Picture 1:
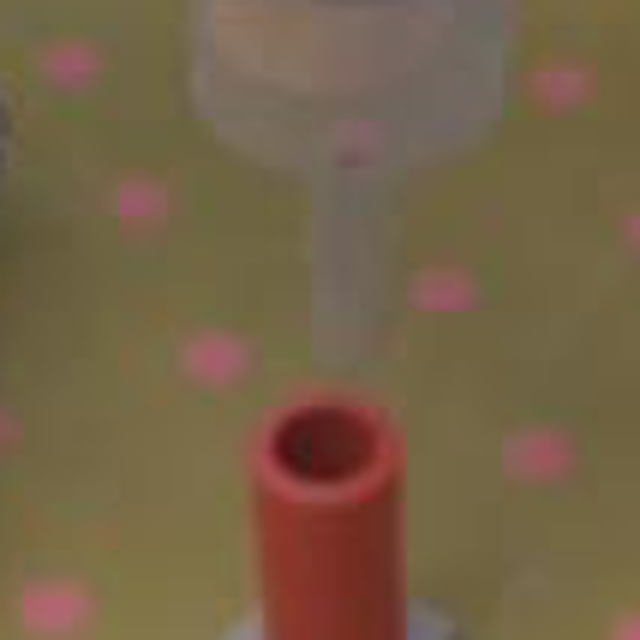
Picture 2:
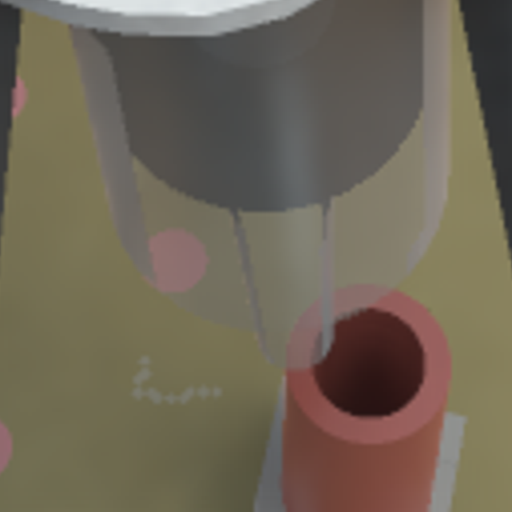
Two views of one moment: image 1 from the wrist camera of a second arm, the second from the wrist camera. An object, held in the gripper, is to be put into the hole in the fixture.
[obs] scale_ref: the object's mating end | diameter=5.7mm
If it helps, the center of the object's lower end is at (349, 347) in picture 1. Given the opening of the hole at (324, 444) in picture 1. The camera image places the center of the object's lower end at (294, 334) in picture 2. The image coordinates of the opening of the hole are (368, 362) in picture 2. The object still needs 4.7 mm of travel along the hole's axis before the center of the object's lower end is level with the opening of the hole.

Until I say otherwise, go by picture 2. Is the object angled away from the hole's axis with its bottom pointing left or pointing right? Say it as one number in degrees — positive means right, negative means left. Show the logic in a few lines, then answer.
Bottom at (294, 334)
30 mm back along its center line: (268, 98)
If it were straight, that would be at (304, 97)
The difference has a component of 35.8 px left
At about 19.35 px/mm, that's 35.8 / 19.35 = 1.9 mm
Its upper end leans asin(1.9 / 30) = 4° that way, so its bottom points right
Final answer: +4
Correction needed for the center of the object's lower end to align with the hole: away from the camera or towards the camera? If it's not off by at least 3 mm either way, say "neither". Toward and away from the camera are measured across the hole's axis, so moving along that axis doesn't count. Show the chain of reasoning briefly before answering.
Picture 2: bottom at (294, 334), hole at (368, 362)
Picture 1: bottom at (349, 347), hole at (324, 444)
Let g be the gap along the axis, d the offset away from picture 2's camera, and s the offset to the right in picture 2
s ≈ -4.6 mm
In picture 2 it looks 1.1 mm out along the axis: 0.39 g + 0.92 d + 0.03 s = 1.1
In picture 1 it looks 6.3 mm out along the axis: 0.66 g - 0.4 d - 0.63 s = 6.3
Solving: g = 4.7 mm, d = -0.7 mm
Final answer: neither
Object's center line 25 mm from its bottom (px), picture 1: (349, 42)
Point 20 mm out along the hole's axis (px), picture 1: (313, 226)
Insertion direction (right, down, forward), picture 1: [0.01, 0.68, 0.73]
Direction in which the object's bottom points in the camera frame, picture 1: [-0.01, 0.72, 0.69]
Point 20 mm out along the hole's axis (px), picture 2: (382, 220)
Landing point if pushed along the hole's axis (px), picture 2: (293, 365)
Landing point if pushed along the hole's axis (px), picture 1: (351, 396)
